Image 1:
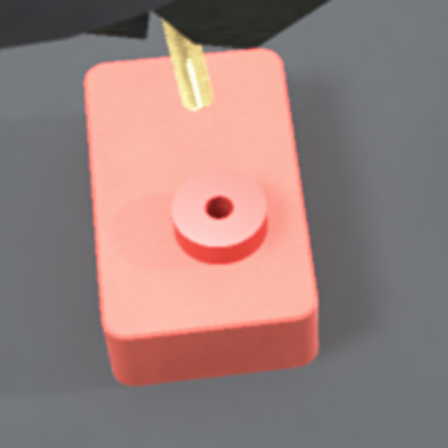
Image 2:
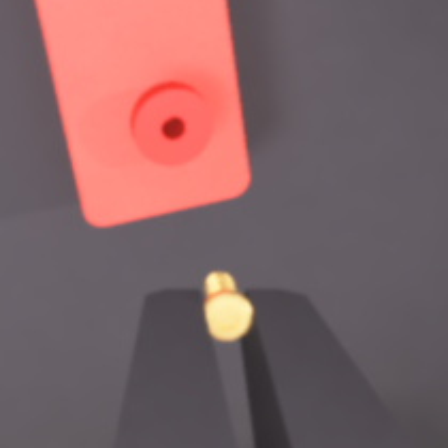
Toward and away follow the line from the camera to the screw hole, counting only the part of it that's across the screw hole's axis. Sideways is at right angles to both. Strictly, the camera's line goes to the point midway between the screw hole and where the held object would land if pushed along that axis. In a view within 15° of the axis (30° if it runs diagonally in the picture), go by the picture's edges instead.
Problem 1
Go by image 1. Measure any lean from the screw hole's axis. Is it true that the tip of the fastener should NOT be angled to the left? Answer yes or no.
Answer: no

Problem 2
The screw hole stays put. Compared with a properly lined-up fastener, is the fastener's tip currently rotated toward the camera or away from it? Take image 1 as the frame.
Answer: The tip is rotated 15° toward the camera.

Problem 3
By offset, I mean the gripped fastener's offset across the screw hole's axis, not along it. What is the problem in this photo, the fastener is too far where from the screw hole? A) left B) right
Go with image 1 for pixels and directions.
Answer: A

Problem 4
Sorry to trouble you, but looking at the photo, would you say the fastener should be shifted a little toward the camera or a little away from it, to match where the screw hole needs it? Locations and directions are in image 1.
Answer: away

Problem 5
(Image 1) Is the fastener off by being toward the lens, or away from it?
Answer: Toward the lens, 11.1 mm.

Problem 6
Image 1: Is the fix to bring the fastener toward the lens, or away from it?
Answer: Away from the lens, 11.1 mm.
